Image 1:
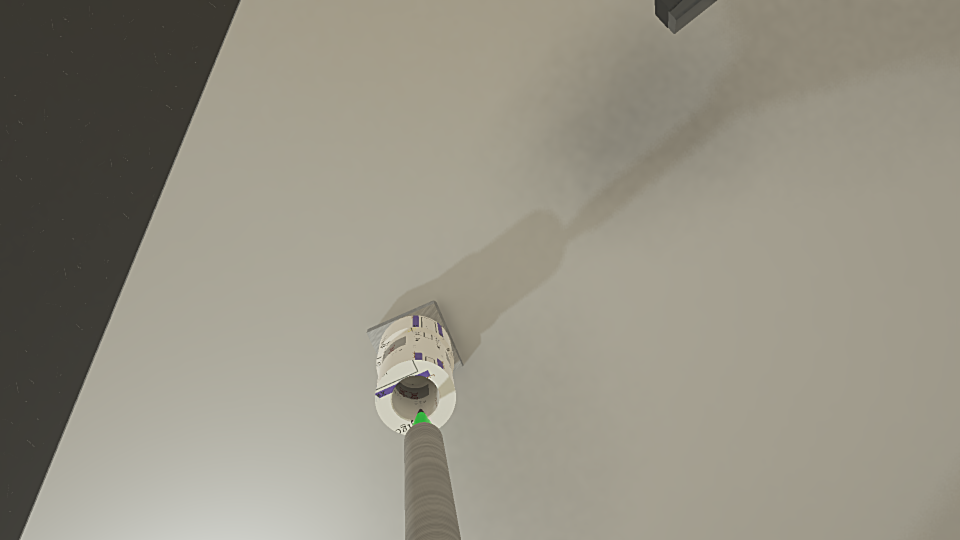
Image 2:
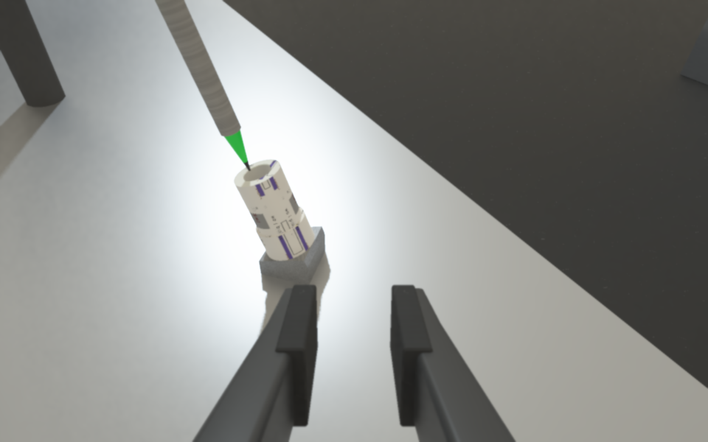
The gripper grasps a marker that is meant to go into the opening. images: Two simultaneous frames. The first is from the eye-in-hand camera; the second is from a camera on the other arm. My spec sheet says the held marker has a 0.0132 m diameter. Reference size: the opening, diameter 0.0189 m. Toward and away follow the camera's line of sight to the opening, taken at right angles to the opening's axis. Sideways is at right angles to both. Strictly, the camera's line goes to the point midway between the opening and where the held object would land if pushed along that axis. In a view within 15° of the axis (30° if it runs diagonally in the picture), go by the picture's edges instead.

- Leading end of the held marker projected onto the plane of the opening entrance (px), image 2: [250, 173]
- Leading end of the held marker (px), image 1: [420, 410]

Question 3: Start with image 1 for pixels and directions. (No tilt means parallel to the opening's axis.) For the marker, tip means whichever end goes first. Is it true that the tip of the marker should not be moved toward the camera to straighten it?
No

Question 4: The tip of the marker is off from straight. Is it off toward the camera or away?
away
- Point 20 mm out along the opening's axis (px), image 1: [415, 420]
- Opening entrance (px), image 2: [256, 172]
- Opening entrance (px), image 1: [415, 398]
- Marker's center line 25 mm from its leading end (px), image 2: [233, 136]
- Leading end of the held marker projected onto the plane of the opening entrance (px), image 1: [420, 408]
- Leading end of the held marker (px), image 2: [249, 170]

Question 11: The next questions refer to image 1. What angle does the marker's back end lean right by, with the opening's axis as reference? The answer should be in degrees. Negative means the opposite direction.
1.3

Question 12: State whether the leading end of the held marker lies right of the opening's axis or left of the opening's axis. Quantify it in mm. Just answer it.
1.8 mm right

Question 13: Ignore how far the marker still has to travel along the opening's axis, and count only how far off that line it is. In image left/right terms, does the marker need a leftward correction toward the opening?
Yes
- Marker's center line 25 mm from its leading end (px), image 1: [423, 435]
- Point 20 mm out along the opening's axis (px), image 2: [243, 145]
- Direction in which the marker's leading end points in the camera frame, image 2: [0.24, 0.75, 0.62]

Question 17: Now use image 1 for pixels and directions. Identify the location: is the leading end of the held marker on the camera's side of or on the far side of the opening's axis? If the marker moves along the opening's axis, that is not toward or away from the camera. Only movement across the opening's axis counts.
Far side

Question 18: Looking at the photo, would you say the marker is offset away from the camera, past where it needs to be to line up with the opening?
Yes
